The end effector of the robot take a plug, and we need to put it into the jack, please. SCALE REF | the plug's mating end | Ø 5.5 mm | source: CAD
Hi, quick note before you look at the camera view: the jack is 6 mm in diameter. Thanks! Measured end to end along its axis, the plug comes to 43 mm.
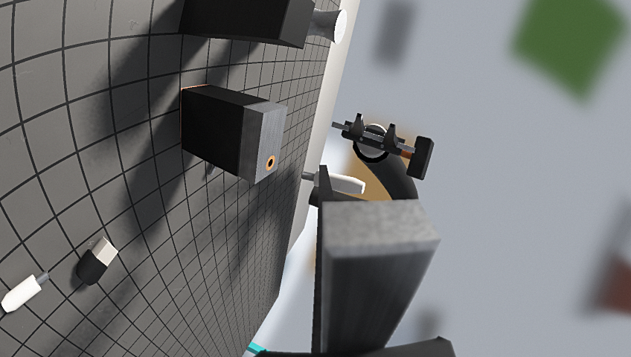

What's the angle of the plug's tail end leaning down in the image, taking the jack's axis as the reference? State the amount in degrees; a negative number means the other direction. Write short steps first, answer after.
Tip at (302, 175)
30 mm back along its center line: (343, 183)
If it were straight, that would be at (342, 191)
The difference has a component of 7.6 px up in the image
At about 1.53 px/mm, that's 7.6 / 1.53 = 5.0 mm
Its tail end leans asin(5.0 / 30) = 10° that way, so its tip points down in the image
Answer: -10
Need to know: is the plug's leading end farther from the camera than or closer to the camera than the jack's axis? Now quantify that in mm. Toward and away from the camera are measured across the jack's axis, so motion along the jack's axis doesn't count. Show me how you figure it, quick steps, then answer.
Tip at (302, 175), jack at (270, 162)
Gap along the axis ≈ 23.8 mm
Pushed straight in, it lands at (273, 162)
Its miss has a component of 2.9 px farther from the camera
Scale that way ≈ 0.6 px/mm
Offset = 2.9 / 0.6 = 4.8 mm
Answer: farther, 4.8 mm
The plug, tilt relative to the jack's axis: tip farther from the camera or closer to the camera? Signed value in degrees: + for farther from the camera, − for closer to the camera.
8
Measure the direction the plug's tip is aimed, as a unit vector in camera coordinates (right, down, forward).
[-0.91, -0.20, 0.38]
